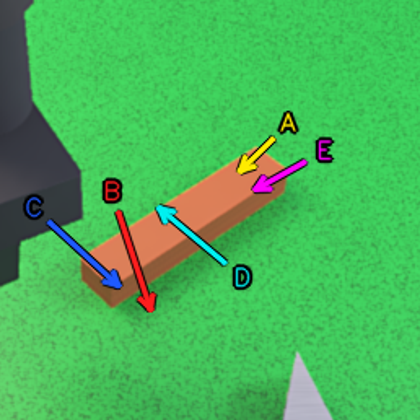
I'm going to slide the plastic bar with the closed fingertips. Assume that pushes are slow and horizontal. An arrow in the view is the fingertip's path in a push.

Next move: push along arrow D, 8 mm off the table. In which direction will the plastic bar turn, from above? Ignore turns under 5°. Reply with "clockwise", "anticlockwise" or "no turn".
clockwise
